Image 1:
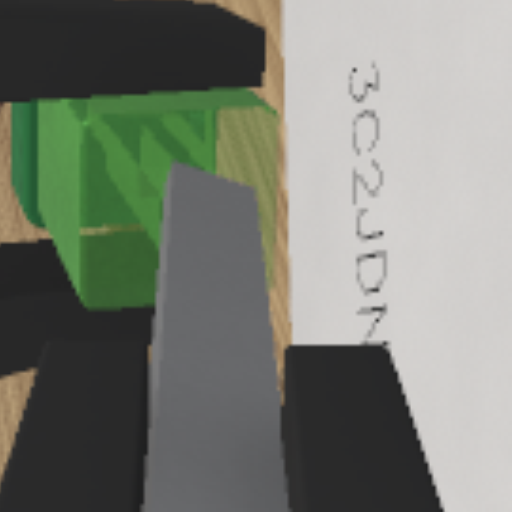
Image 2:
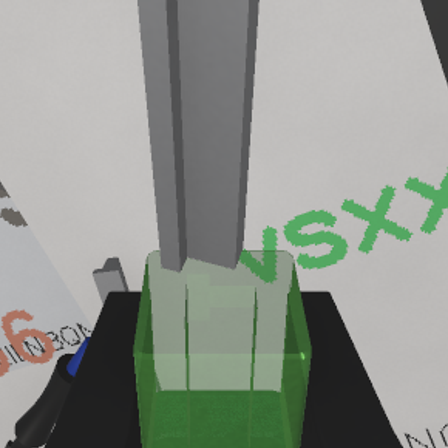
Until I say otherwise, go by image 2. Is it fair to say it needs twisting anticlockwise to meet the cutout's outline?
Yes

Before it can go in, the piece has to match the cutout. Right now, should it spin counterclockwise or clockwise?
counterclockwise

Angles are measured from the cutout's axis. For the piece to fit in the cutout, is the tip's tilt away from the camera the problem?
Yes

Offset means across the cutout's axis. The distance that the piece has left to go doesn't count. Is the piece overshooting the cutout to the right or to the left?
left
